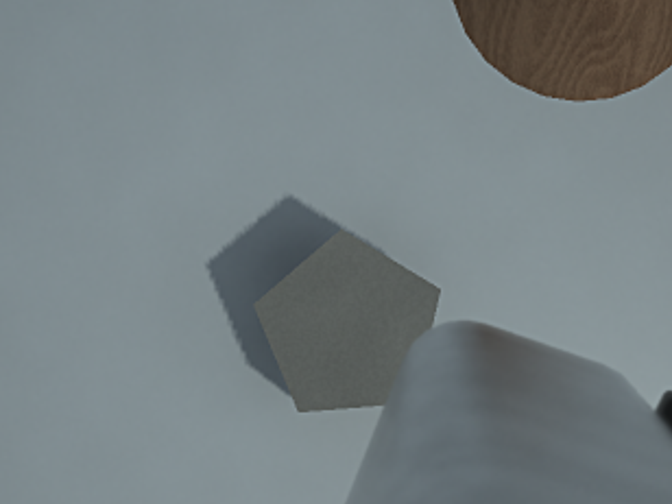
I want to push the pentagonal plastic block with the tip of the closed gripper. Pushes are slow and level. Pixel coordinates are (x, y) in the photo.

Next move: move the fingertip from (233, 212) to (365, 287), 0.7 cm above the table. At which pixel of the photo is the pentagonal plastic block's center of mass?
(346, 325)

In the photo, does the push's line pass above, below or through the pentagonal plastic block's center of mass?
Above it

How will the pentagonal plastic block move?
It slides, and turns clockwise by about 25° (seen from above).
